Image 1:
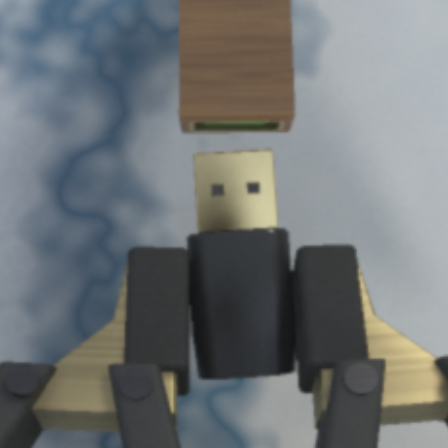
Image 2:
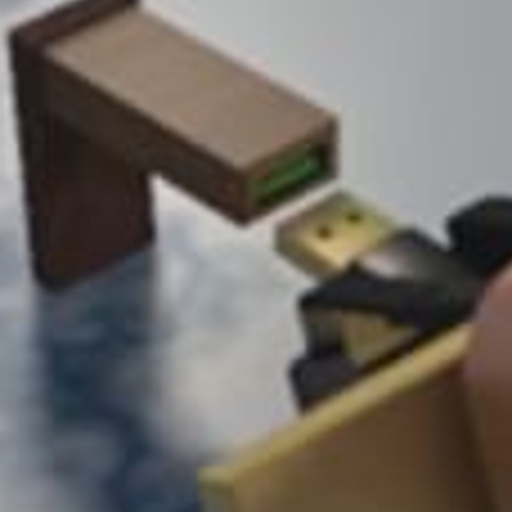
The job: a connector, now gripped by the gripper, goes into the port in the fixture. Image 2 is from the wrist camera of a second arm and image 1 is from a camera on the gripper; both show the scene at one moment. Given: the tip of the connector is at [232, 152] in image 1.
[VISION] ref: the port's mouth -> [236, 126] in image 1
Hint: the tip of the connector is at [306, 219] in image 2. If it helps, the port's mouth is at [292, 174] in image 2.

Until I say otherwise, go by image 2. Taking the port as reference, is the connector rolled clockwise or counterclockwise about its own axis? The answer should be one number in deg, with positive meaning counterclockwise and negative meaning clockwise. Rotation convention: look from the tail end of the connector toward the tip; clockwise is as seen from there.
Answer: -1
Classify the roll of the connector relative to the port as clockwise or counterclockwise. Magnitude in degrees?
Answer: 1 degree clockwise
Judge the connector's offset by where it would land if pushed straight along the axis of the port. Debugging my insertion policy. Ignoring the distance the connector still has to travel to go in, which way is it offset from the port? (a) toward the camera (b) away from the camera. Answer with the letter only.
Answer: b
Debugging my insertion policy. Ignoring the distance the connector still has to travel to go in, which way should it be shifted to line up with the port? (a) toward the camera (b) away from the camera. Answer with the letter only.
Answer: a
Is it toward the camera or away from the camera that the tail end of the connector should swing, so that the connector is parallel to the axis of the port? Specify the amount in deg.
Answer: 6 degrees toward
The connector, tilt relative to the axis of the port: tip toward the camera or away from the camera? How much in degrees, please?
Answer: 6 degrees toward
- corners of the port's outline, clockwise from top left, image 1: [193, 122], [280, 121], [278, 129], [194, 130]
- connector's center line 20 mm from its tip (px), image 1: [240, 283]
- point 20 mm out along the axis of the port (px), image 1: [238, 261]
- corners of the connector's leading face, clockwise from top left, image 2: [273, 224], [340, 186], [337, 214], [270, 252]
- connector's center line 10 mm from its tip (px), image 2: [363, 256]
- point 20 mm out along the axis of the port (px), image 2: [404, 239]
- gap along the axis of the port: 2.9 mm
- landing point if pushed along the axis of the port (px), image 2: [290, 209]
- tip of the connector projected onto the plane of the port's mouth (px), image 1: [232, 134]
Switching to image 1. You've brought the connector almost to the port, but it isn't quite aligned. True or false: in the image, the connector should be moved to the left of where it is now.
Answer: False
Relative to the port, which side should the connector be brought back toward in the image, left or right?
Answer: Right
